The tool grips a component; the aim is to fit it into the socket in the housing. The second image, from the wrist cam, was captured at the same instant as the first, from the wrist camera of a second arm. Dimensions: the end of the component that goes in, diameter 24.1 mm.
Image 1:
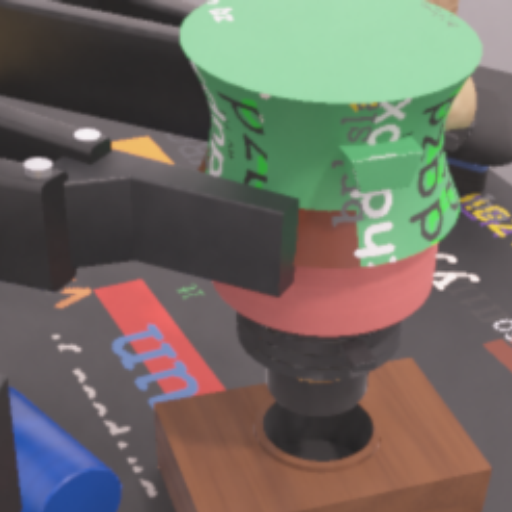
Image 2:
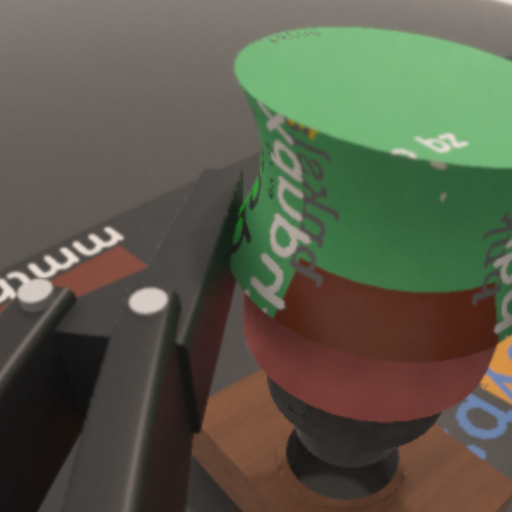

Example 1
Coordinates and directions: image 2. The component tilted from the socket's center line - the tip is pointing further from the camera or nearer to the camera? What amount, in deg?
0 deg

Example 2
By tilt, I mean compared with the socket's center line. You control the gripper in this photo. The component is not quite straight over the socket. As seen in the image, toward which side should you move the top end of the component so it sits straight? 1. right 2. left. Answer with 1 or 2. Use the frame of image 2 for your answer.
2

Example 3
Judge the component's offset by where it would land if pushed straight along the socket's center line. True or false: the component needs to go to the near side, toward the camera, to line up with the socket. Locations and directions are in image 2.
False

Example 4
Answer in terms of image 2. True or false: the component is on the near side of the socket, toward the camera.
True
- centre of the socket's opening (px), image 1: (318, 424)
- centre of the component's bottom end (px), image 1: (317, 385)
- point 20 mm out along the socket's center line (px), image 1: (323, 358)
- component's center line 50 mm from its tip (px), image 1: (325, 192)
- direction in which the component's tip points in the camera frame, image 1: [-0.05, 0.70, 0.71]
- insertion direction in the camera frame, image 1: [-0.07, 0.72, 0.69]
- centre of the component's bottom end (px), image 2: (347, 425)
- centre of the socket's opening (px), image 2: (343, 452)
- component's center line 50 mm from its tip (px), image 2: (385, 246)
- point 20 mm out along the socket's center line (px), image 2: (350, 398)
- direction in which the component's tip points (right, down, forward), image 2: [-0.15, 0.82, 0.56]
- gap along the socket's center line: 1.18 cm
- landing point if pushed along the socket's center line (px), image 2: (343, 455)
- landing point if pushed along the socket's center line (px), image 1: (314, 423)

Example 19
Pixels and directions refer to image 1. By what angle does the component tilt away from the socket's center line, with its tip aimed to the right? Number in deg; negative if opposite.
1

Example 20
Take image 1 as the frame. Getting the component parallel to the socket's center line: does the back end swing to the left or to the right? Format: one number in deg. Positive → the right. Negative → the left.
1
